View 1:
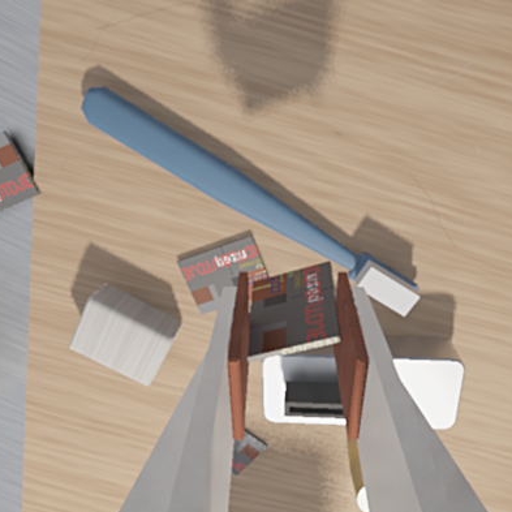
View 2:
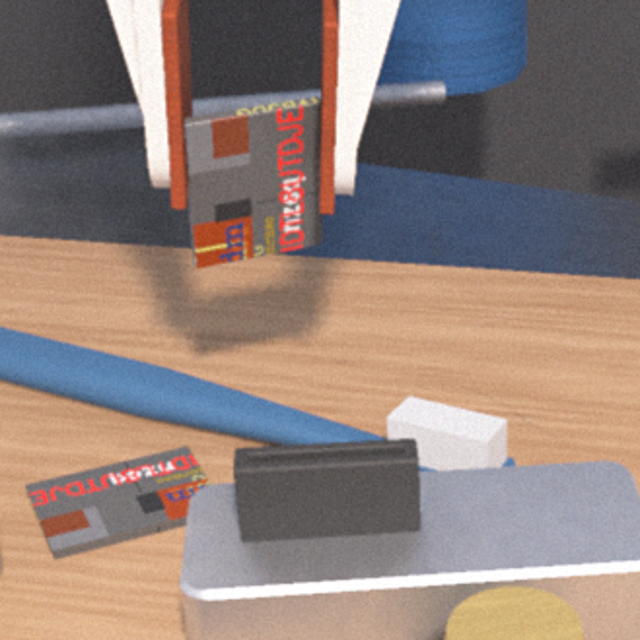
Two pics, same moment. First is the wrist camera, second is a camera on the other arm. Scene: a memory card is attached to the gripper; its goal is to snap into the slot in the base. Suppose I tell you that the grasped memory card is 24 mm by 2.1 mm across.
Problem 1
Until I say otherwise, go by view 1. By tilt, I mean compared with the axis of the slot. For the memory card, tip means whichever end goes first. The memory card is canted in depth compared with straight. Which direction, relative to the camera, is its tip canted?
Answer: Toward the camera
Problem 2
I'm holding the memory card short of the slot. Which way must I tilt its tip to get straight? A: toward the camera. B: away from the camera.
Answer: B
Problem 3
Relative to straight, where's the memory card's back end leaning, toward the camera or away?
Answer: It's leaning away from the camera.
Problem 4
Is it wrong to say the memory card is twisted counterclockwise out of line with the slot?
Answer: No
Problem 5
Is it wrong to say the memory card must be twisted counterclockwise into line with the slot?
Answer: Yes
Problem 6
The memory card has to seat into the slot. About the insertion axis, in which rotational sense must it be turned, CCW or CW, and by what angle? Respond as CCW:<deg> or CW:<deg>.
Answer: CW:18
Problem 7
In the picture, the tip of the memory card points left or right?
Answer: left
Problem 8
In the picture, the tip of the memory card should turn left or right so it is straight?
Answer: right
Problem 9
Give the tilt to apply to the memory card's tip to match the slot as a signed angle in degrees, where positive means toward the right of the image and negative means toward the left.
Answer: +3°
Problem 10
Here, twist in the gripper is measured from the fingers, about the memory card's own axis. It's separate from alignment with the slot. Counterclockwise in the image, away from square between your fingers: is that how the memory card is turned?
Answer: Yes
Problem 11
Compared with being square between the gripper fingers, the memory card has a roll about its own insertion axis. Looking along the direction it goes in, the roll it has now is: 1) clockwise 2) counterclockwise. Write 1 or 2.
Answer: 2
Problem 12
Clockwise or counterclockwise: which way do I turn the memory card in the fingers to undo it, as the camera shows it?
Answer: clockwise
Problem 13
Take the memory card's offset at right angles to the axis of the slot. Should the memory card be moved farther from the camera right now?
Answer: Yes
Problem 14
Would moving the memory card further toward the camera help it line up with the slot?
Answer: No
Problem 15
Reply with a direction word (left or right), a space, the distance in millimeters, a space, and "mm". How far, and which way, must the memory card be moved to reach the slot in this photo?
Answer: right 11.5 mm
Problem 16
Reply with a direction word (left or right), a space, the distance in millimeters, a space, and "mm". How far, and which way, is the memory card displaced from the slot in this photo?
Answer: left 11.5 mm
